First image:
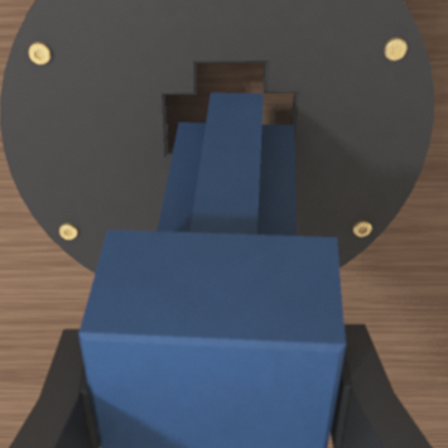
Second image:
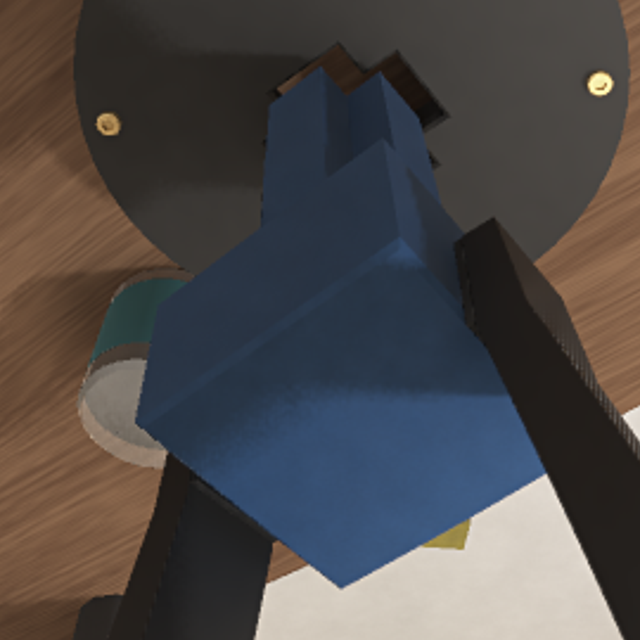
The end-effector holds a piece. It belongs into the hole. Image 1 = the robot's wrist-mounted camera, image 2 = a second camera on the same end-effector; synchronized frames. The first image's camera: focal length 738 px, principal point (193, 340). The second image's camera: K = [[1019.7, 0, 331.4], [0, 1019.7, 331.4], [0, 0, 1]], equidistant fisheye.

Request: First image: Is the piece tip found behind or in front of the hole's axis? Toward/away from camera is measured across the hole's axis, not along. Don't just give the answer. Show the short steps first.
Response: The first image: tip at (235, 146), hole at (229, 126)
The second image: tip at (341, 138), hole at (355, 129)
Let g be the gap along the axis, d the offset away from the first image's camera, and s the offset to the right in the first image
s ≈ 1.4 mm
In the first image it looks 6.0 mm out along the axis: 0.48 g + 0.88 d - 0.01 s = 6.0
In the second image it looks 2.2 mm out along the axis: 0.45 g - 0.63 d + 0.64 s = 2.2
Solving: g = 7.1 mm, d = 3.0 mm
Answer: behind
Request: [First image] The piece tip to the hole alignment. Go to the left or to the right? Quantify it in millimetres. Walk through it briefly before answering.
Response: Tip at (235, 146), hole at (229, 126)
Gap along the axis ≈ 7.1 mm
Pushed straight in, it lands at (235, 134)
Its miss has a component of 4.6 px to the right
Scale that way ≈ 3.27 px/mm
Offset = 4.6 / 3.27 = 1.4 mm
Answer: left, 1.4 mm
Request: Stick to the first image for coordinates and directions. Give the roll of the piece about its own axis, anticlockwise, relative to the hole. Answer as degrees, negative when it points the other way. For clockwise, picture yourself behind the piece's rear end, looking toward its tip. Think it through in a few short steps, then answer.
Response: Across its tip, its midline runs from (179, 145) to (292, 147)
Matched to the hole, that would run from (179, 144) to (292, 148)
So it's rolled about 1° anticlockwise
Answer: +1
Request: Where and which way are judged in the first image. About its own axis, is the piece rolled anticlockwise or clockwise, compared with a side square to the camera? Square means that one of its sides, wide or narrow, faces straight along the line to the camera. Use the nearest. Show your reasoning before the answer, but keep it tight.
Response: Across its tip, its midline runs from (179, 145) to (292, 147)
Square to the camera, that would run from (179, 141) to (292, 151)
So it's rolled about 4° anticlockwise
Answer: anticlockwise
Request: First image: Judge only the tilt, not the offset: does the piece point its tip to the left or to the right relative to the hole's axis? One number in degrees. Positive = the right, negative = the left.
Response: +5
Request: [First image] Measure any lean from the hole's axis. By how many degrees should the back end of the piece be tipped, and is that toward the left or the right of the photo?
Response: 5°, toward the right.
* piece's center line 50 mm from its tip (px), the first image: (226, 249)
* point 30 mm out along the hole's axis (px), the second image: (352, 192)
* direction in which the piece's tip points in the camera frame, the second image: [-0.03, -0.57, 0.82]
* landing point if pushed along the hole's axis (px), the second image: (342, 124)
